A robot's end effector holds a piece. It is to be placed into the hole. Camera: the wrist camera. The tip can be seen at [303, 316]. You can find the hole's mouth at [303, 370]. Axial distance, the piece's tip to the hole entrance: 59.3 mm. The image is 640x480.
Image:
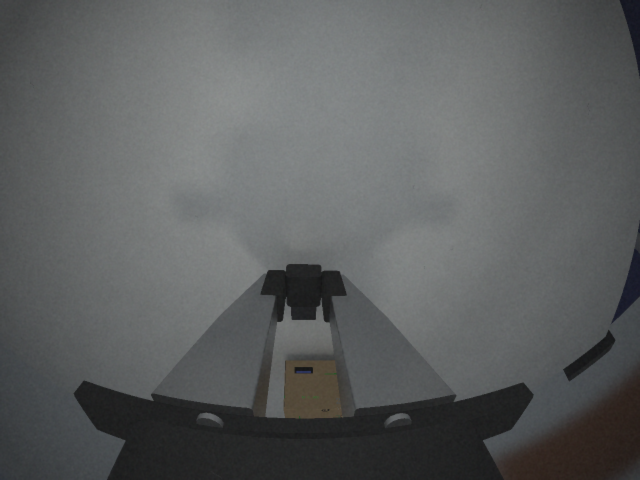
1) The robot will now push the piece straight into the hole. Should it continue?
Yes. It's lined up and straight, so guide it straight in.
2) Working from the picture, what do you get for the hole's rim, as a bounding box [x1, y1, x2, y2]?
[294, 367, 313, 373]
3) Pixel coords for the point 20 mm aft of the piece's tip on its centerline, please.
[303, 289]
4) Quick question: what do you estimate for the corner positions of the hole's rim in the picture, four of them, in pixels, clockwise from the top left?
[294, 367], [313, 367], [313, 373], [294, 373]
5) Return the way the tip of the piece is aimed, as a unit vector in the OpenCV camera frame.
[-0.04, 0.81, 0.58]
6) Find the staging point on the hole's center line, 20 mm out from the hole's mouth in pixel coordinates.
[303, 355]
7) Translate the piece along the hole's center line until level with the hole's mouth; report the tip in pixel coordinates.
[303, 370]
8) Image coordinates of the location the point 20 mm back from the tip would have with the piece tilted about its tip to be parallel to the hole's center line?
[303, 288]
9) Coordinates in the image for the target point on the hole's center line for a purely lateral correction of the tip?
[303, 316]
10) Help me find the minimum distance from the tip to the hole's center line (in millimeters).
0.2 mm
